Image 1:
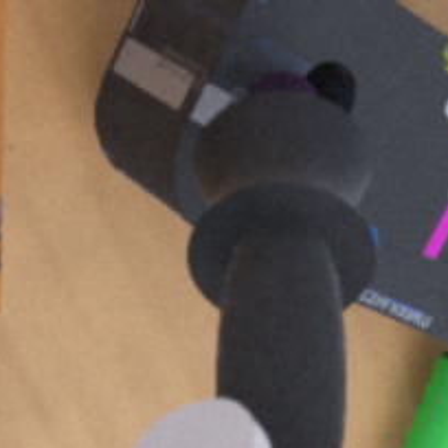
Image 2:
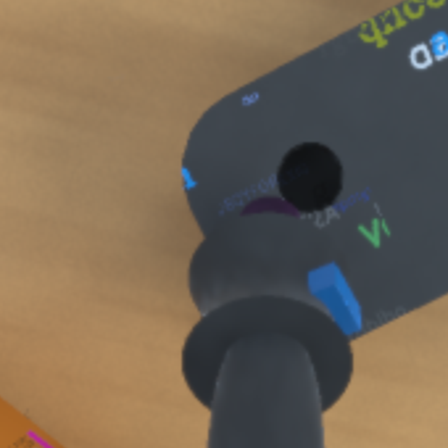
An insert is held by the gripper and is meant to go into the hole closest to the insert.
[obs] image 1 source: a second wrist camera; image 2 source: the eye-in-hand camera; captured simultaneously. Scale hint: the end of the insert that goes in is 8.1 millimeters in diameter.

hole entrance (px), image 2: (310, 177)
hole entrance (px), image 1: (326, 98)
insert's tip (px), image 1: (282, 100)
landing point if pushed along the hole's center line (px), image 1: (272, 94)
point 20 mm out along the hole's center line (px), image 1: (421, 147)
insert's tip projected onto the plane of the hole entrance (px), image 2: (270, 222)
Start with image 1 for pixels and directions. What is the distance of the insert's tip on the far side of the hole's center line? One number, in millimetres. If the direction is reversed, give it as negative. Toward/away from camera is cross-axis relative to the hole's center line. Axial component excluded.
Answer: -7.1
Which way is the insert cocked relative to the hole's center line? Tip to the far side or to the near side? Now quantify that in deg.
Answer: far side, 17°
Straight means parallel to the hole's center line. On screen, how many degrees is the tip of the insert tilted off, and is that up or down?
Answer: 31°, up
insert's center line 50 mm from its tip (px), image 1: (280, 419)
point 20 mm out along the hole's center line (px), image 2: (311, 172)
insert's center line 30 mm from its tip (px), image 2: (267, 379)
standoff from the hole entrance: 2.3 mm
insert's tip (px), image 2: (270, 222)
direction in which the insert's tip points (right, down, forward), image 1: [0.00, -0.79, 0.61]
